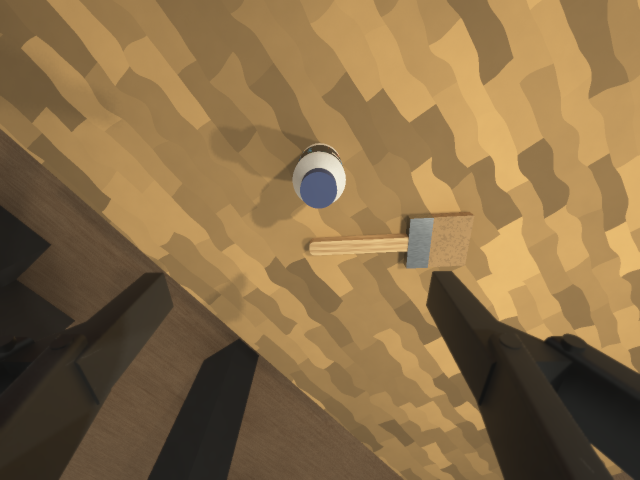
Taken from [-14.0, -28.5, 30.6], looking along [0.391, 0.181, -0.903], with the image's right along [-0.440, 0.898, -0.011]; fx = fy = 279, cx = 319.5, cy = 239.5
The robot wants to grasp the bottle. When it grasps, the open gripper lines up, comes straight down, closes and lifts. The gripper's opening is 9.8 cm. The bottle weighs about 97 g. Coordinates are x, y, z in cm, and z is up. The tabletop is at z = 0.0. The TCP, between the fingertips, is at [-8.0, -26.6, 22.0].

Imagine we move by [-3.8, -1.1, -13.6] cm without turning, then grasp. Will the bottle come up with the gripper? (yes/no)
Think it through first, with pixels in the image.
Open fingertips: [255, 142] and [384, 140]
Their height above the table: 8.4 cm
Way in: clear.
Between the pads: nothing. They close 1.1 cm to the side of it.
Answer: no

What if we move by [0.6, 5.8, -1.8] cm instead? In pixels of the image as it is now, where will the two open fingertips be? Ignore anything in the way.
[304, 320] and [508, 320]

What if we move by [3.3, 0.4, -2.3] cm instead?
[184, 314] and [379, 313]

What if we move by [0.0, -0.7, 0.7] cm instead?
[139, 294] and [418, 293]

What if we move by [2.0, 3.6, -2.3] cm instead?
[253, 318] and [448, 318]
